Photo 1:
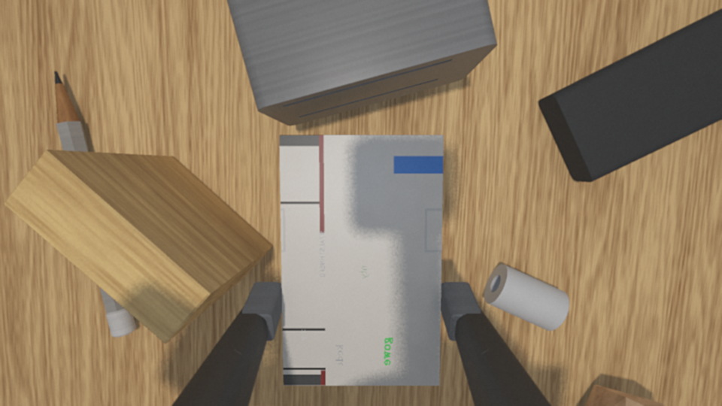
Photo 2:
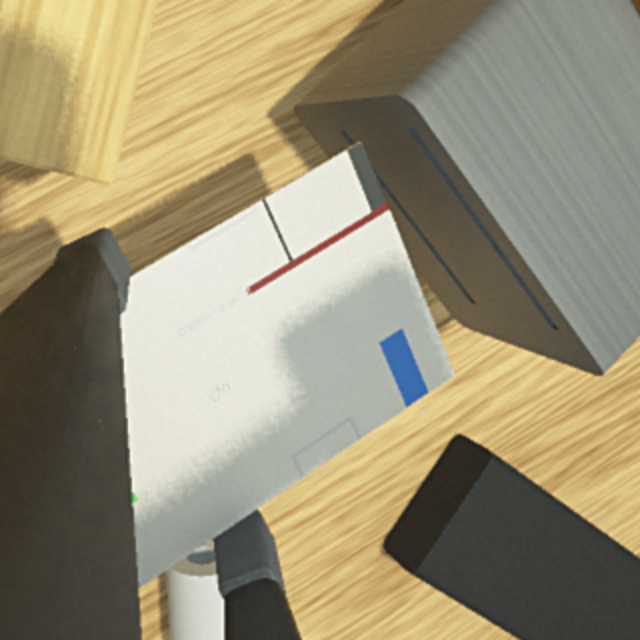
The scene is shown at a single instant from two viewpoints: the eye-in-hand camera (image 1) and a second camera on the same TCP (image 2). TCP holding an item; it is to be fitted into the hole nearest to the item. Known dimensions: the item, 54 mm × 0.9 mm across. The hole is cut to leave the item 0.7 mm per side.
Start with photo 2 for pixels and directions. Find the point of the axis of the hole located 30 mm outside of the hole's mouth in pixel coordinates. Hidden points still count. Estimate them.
(381, 340)
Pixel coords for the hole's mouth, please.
(486, 234)
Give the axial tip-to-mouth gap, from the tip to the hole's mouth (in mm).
14.9 mm
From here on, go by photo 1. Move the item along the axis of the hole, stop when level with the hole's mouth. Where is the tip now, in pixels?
(349, 90)
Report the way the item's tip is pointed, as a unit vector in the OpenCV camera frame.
[0.00, -1.00, -0.07]
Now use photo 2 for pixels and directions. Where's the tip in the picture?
(410, 264)
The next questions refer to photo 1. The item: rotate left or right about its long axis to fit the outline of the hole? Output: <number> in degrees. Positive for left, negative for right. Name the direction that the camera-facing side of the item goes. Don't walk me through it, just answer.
2.3
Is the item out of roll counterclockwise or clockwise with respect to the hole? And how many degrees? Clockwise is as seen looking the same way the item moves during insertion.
clockwise, 2.3°
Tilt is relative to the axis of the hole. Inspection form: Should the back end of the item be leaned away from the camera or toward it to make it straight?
The back end should be leaned 1.8° away from the camera.
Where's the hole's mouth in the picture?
(366, 83)
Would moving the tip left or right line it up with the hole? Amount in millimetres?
right, 5.6 mm
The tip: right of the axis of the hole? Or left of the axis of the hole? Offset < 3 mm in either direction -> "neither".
left
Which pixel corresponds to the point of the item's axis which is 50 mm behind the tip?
(361, 283)
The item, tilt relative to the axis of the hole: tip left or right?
right
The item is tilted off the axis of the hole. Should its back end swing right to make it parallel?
yes
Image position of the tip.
(361, 134)
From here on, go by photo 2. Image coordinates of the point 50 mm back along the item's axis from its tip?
(197, 398)
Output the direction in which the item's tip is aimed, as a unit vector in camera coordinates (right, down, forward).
[0.85, -0.50, 0.18]
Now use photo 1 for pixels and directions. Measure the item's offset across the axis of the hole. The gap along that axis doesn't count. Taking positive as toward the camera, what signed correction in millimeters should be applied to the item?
+3.0 mm
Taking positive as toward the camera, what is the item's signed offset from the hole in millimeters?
-3.0 mm
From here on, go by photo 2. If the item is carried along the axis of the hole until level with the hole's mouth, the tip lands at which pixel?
(462, 212)
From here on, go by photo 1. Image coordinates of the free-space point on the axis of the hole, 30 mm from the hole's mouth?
(389, 175)
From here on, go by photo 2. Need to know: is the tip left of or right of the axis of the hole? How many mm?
left, 6.3 mm
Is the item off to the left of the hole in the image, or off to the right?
It's off to the left.
